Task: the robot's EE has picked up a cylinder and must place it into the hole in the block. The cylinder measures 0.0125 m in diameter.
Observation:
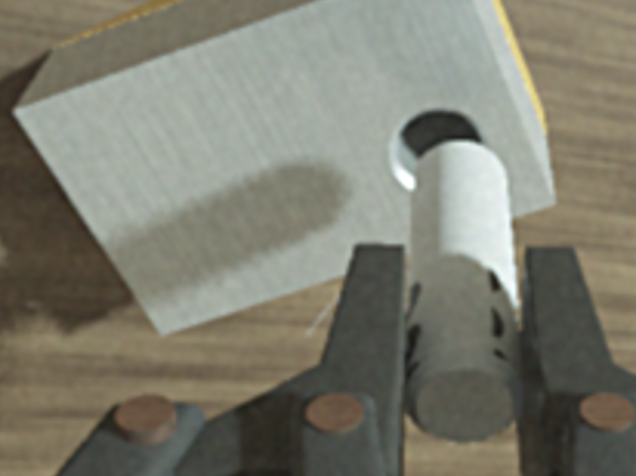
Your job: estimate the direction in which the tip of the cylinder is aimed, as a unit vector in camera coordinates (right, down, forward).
[-0.08, -0.53, 0.84]
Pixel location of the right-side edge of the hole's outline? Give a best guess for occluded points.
(483,152)
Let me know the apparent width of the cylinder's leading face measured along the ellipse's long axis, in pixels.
73
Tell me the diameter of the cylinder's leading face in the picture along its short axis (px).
63
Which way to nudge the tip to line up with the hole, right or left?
Left
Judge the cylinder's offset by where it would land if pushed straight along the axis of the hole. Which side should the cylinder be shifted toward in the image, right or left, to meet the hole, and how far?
Left, 3 mm
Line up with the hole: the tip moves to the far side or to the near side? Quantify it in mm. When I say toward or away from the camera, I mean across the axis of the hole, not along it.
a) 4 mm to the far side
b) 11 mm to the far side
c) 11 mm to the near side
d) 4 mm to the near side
a
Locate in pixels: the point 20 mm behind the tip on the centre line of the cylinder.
(460,260)
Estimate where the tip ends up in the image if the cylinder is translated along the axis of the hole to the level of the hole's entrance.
(457,128)
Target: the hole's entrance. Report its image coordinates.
(439,152)
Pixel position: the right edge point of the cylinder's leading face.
(495,178)
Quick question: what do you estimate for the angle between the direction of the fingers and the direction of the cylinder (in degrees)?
0
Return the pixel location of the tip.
(458,178)
